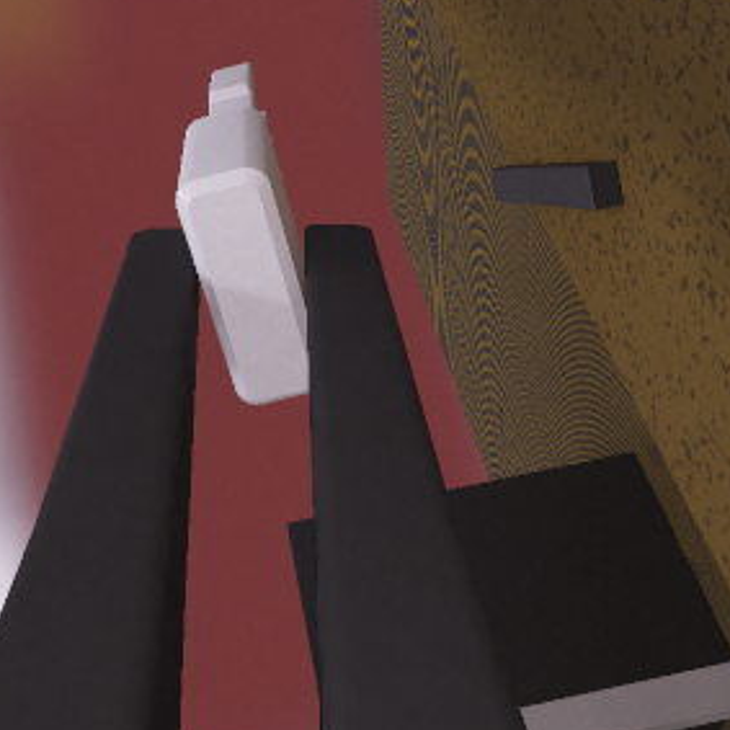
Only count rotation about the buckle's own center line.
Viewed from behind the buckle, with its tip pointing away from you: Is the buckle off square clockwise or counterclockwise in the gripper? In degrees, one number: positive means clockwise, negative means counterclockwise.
-13
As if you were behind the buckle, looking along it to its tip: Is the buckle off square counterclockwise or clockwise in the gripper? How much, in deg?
13 deg counterclockwise
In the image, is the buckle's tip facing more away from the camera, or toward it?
Away
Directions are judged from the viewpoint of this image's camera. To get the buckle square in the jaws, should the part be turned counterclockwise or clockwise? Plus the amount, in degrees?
13 deg clockwise
